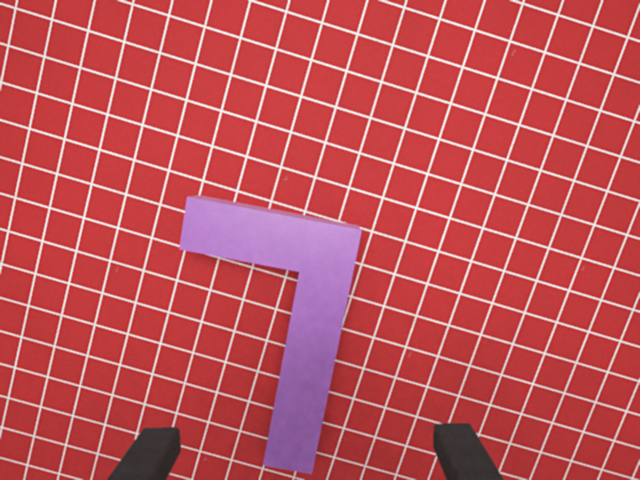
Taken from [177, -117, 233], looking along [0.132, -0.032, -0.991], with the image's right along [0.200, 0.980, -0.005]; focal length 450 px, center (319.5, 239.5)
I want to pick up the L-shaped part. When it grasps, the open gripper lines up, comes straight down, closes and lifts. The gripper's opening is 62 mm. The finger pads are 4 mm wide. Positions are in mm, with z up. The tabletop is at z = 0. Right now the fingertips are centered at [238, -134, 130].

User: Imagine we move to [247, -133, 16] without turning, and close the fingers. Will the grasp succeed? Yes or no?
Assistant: Yes
